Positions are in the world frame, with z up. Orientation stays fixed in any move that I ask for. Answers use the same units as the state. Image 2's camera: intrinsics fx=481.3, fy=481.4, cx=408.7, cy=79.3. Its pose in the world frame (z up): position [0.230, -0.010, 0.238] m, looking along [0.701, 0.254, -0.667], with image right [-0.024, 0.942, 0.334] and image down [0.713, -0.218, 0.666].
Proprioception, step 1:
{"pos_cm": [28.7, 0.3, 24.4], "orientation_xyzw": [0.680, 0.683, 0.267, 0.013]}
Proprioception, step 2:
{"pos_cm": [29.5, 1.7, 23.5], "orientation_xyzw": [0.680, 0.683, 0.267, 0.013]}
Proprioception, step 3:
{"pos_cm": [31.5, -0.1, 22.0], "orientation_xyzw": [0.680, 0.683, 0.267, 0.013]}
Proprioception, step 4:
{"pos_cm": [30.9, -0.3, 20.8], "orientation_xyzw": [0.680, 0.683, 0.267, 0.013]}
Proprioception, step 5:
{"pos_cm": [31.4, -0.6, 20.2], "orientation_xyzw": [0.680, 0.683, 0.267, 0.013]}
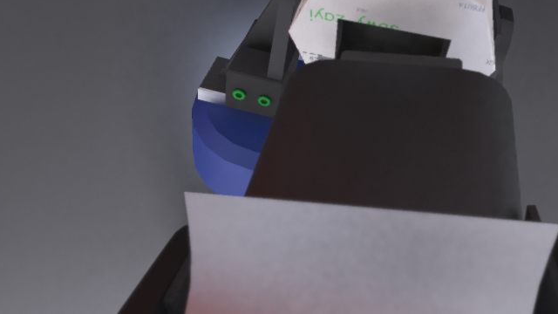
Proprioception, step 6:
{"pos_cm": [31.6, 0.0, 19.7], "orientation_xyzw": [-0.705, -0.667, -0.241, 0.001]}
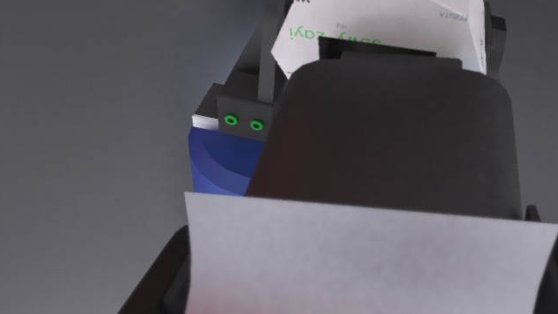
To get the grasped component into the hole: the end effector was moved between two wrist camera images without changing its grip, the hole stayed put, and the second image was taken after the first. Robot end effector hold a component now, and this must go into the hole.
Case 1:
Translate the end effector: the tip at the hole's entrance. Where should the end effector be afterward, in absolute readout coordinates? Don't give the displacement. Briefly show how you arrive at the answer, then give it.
Now at [31.6, 0.0, 19.7]
Move by [-0.1, -0.6, -0.4]
x: 31.6 - 0.1 = 31.5
y: 0.0 - 0.6 = -0.6
z: 19.7 - 0.4 = 19.3
=> [31.5, -0.6, 19.3]
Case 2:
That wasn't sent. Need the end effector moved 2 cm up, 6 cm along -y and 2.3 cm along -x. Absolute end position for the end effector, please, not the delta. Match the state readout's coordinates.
[29.3, -6.0, 21.7]
